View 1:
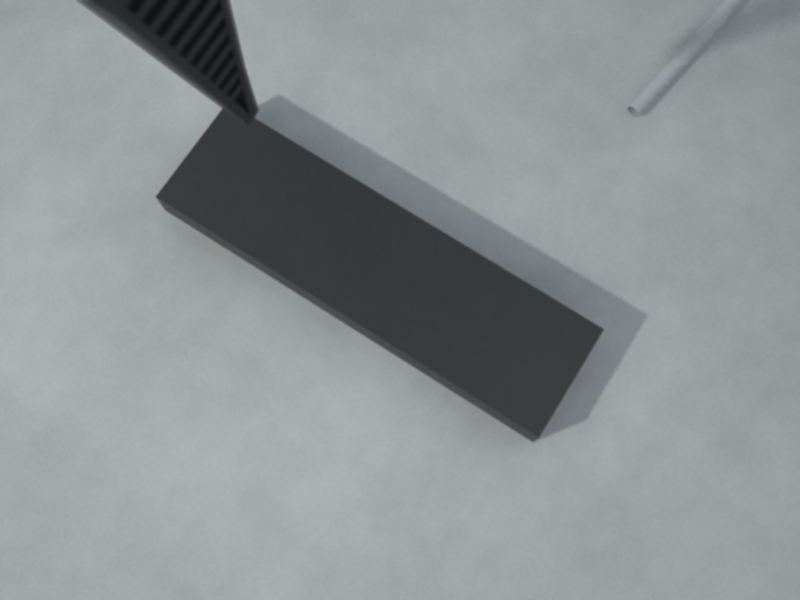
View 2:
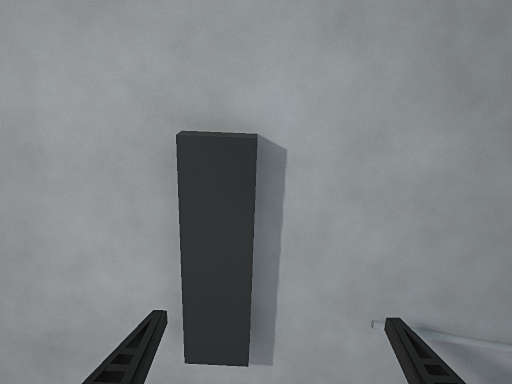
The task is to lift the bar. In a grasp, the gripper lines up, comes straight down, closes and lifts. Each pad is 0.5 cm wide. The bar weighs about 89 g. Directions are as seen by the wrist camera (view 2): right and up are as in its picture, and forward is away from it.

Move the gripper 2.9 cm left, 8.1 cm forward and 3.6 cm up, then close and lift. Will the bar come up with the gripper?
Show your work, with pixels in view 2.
Open fingertips: [152, 204] and [283, 207]
Their height above the table: 1.7 cm
Way in: clear.
Between the pads: nothing. They close 0.3 cm short of it.
Answer: No.
